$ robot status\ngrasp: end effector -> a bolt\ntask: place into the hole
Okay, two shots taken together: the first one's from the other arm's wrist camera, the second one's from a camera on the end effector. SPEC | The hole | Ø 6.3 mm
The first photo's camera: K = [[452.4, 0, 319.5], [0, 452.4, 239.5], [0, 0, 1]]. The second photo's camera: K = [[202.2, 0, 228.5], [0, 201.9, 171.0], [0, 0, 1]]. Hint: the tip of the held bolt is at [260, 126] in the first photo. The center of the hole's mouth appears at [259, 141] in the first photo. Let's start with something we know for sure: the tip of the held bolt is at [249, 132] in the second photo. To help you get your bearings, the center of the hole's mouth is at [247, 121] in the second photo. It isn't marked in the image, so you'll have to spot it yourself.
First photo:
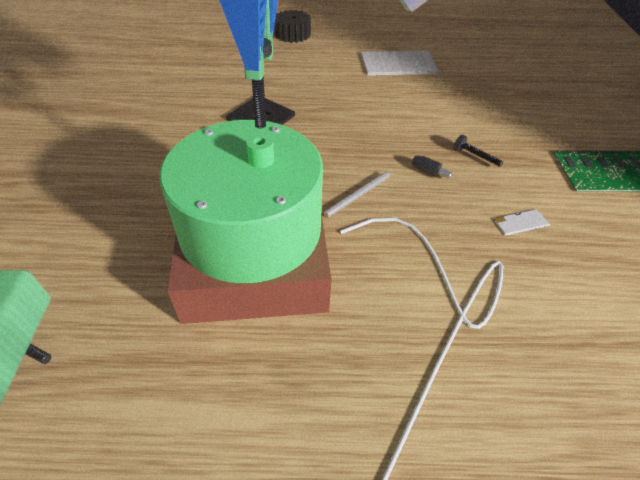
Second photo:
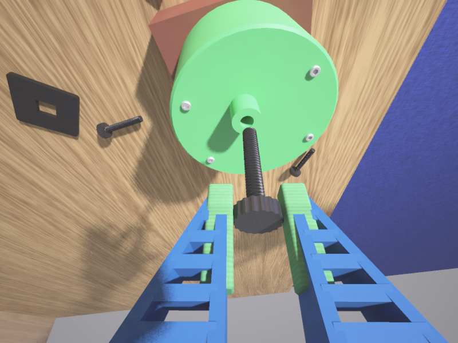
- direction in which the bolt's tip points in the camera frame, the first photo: [-0.03, 0.72, 0.69]
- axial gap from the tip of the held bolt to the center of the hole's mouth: 9.2 mm
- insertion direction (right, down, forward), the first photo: [-0.02, 0.66, 0.75]
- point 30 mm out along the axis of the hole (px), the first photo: [254, 88]
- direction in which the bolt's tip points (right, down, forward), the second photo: [0.01, -0.75, 0.66]
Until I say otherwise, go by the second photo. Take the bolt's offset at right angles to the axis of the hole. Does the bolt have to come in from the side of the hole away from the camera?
No
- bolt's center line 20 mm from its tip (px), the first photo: [258, 88]
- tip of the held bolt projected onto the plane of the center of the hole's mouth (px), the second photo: [246, 119]
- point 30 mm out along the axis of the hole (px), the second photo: [258, 171]
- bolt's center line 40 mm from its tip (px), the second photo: [257, 218]
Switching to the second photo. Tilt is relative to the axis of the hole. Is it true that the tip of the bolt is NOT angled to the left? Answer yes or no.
yes
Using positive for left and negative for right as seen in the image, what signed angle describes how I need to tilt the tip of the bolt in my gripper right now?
5°
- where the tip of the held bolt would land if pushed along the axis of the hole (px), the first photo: [261, 141]
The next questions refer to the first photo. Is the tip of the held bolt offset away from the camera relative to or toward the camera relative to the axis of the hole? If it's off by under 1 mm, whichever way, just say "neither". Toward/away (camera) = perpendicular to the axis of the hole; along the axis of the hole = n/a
neither
